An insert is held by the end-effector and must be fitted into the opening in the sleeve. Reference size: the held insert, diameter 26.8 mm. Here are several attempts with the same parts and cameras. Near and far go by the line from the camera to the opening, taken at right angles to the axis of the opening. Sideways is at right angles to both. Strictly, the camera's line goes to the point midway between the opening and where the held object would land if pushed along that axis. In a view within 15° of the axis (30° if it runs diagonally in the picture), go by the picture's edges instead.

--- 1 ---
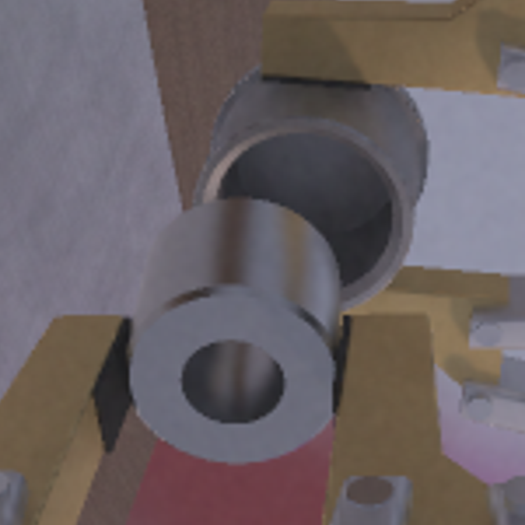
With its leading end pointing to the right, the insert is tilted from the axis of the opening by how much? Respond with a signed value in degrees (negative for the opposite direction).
-6

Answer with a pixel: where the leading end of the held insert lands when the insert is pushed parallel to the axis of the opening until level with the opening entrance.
(263, 216)

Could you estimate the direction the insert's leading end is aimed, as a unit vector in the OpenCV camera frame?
[-0.12, -0.54, 0.83]

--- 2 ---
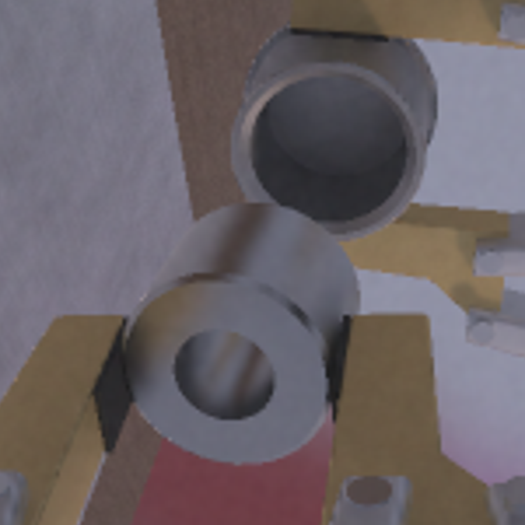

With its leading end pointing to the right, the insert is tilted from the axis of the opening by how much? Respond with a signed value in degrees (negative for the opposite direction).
+5

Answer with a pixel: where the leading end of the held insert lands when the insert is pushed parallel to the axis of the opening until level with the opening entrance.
(304, 154)

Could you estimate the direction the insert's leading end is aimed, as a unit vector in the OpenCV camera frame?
[0.05, -0.45, 0.89]

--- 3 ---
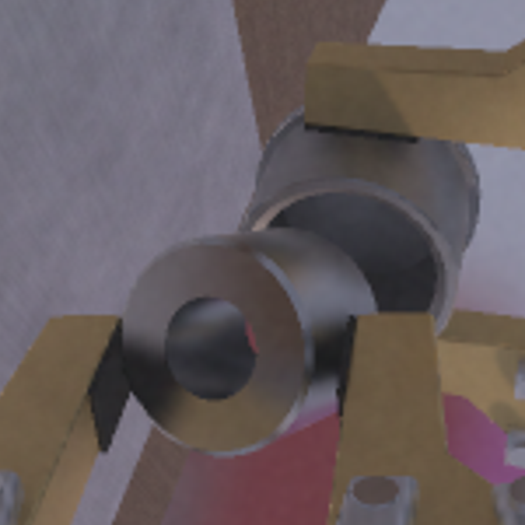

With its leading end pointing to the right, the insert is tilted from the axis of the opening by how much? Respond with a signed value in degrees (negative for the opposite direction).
+21

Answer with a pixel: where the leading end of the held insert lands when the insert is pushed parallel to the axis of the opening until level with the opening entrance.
(306, 269)

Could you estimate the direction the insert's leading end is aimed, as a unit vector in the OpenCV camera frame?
[0.27, -0.10, 0.96]

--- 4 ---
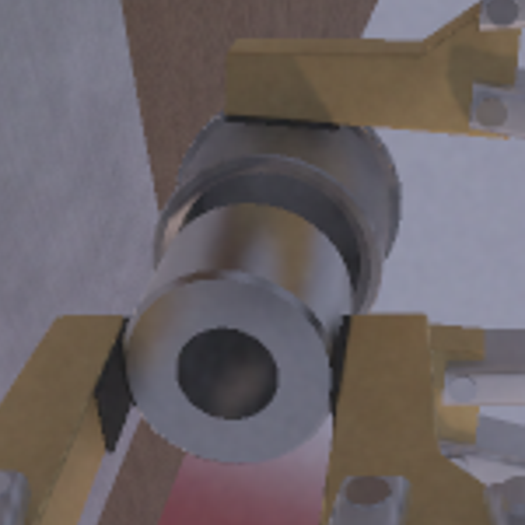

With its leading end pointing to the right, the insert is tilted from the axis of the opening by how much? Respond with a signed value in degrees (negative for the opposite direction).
0

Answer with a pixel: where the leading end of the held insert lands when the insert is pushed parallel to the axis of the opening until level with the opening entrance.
(264, 265)

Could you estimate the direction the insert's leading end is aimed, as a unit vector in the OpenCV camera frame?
[-0.02, -0.43, 0.90]

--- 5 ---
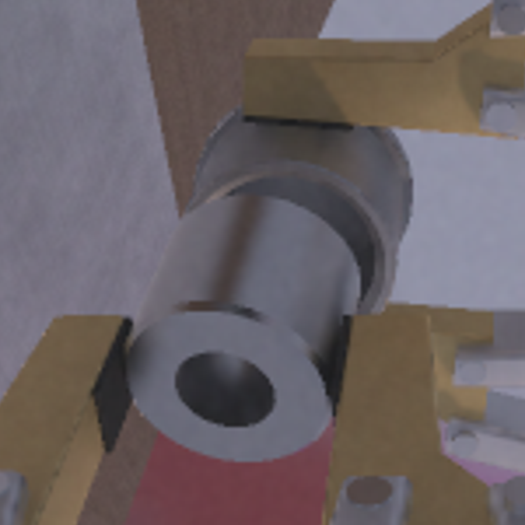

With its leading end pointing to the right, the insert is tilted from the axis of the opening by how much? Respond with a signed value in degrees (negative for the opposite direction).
+2

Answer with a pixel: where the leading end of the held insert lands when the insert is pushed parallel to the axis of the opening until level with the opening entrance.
(279, 217)

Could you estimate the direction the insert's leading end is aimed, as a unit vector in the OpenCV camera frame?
[0.07, -0.64, 0.77]

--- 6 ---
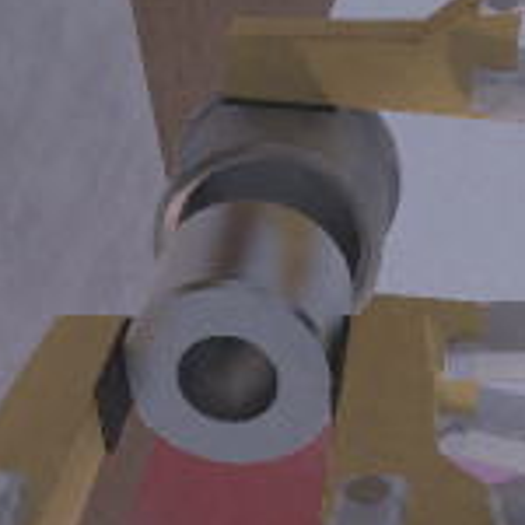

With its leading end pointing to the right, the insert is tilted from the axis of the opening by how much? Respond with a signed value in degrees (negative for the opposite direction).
0

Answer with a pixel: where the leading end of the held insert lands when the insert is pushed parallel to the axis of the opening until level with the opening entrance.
(265, 251)

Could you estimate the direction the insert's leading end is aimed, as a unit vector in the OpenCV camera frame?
[-0.02, -0.50, 0.86]

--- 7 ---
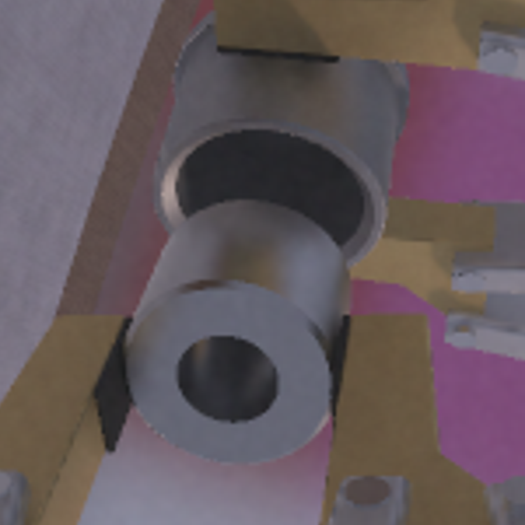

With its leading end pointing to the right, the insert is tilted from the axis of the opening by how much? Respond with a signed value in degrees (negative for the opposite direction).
+3

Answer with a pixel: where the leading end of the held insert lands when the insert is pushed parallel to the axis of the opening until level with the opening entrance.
(267, 219)

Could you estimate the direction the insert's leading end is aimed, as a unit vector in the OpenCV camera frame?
[-0.02, -0.50, 0.86]

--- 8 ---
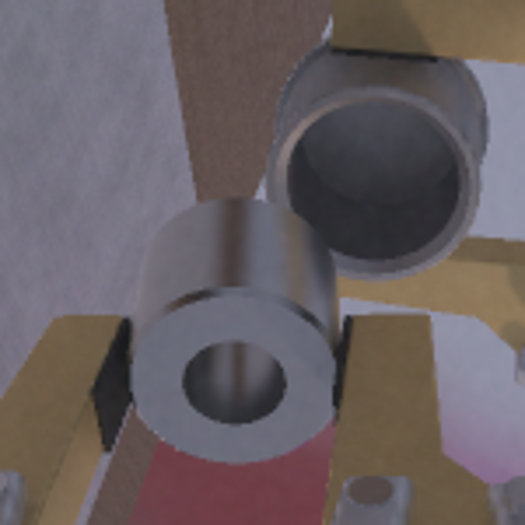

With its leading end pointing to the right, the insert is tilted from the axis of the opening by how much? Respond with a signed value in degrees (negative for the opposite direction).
-8

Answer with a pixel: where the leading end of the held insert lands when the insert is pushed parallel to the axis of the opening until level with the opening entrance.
(268, 192)

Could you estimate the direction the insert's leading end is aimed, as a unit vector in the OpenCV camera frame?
[-0.14, -0.55, 0.82]
